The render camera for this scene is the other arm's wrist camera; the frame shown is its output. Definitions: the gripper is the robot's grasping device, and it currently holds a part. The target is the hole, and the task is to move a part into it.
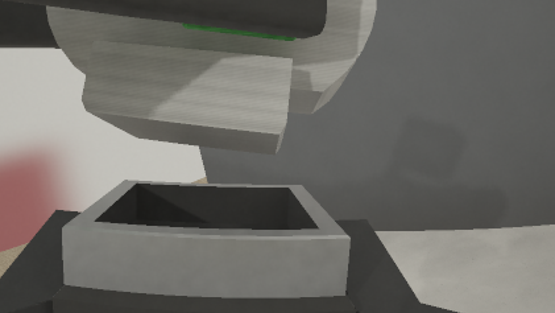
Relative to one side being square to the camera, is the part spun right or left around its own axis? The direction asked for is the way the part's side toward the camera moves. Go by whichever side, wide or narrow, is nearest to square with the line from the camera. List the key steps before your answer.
Across its leading end, its midline runs from [115, 126] to [277, 146]
Square to the camera, that would run from [112, 124] to [275, 148]
So it's rolled about 10° left
Final answer: left
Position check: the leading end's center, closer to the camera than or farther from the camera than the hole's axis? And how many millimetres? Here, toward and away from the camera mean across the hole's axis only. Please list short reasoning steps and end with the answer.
Leading end at [193, 137], hole at [209, 203]
Gap along the axis ≈ 11.9 mm
Pushed straight in, it lands at [192, 201]
Its miss has a component of 1.1 px farther from the camera
Scale that way ≈ 1.21 px/mm
Offset = 1.1 / 1.21 = 0.9 mm
Final answer: farther, 0.9 mm
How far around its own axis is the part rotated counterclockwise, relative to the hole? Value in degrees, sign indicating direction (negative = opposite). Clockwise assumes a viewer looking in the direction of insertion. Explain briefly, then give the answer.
Across its leading end, its midline runs from [115, 126] to [277, 146]
Matched to the hole, that would run from [113, 125] to [276, 147]
So it's rolled about 6° clockwise
Final answer: -6
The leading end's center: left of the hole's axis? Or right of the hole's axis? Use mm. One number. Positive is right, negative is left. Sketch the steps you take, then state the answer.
Leading end at [193, 137], hole at [209, 203]
Gap along the axis ≈ 11.9 mm
Pushed straight in, it lands at [192, 201]
Its miss has a component of 17.1 px left
Scale that way ≈ 5.53 px/mm
Offset = 17.1 / 5.53 = 3.1 mm
Final answer: -3.1
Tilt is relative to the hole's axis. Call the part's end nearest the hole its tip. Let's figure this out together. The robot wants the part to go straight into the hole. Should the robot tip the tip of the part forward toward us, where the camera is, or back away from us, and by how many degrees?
Back away from us, 12 degrees.
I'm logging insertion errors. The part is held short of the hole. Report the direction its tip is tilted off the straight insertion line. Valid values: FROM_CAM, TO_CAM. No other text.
TO_CAM
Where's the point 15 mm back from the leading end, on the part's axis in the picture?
[205, 57]
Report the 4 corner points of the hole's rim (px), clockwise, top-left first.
[93, 221], [136, 183], [288, 187], [319, 229]
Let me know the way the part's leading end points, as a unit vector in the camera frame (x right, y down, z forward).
[-0.13, 0.96, -0.26]
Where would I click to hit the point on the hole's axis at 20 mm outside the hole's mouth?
[212, 92]
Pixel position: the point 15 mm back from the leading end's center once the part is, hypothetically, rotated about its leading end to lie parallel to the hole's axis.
[196, 53]
